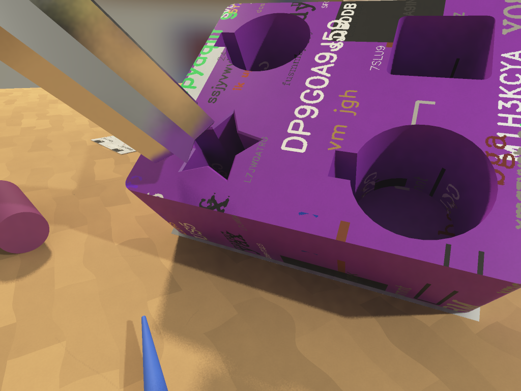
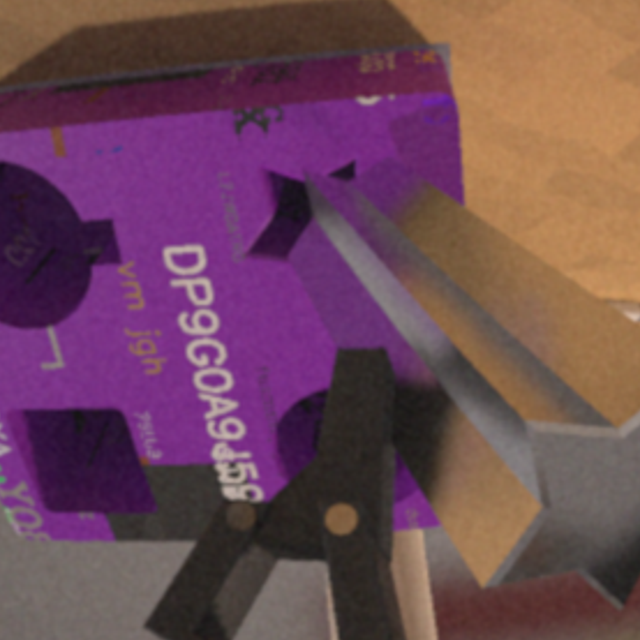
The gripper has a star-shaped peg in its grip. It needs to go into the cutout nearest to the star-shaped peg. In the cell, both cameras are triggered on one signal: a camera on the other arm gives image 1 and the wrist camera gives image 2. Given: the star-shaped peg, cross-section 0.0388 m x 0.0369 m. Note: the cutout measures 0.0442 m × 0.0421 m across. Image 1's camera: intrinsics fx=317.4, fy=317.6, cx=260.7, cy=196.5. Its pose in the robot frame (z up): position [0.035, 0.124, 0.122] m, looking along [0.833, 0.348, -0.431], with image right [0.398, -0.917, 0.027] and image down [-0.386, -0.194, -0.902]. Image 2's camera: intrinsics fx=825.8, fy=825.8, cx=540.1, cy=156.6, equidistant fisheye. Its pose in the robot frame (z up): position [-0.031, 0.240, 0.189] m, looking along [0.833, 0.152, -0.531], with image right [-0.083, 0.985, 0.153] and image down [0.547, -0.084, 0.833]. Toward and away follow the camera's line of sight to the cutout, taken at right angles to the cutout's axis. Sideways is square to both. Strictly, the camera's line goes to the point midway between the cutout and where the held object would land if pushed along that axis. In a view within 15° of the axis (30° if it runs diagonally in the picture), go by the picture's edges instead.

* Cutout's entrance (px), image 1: [217, 145]
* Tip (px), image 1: [183, 135]
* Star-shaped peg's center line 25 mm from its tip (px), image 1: [145, 104]
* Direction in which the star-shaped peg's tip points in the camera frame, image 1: [0.50, 0.42, 0.75]
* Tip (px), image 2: [353, 220]
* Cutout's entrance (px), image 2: [315, 225]
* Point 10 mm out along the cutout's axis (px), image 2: [312, 239]
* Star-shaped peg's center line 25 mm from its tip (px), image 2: [376, 247]
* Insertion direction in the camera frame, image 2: [-0.17, -0.31, 0.93]
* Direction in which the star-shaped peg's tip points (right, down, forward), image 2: [-0.44, -0.19, 0.88]
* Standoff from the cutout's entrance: 13 mm
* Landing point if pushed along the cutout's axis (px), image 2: [354, 203]
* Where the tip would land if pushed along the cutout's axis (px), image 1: [193, 150]
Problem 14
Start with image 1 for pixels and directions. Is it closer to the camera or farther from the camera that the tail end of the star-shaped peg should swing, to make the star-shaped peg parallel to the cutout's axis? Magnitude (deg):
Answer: 9° closer
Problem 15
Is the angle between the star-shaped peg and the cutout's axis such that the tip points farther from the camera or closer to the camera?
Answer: Closer
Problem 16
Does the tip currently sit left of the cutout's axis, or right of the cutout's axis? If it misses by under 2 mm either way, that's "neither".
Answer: Left
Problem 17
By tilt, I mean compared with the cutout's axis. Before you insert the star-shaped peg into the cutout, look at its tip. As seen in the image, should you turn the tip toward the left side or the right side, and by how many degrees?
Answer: The left side, 15 degrees
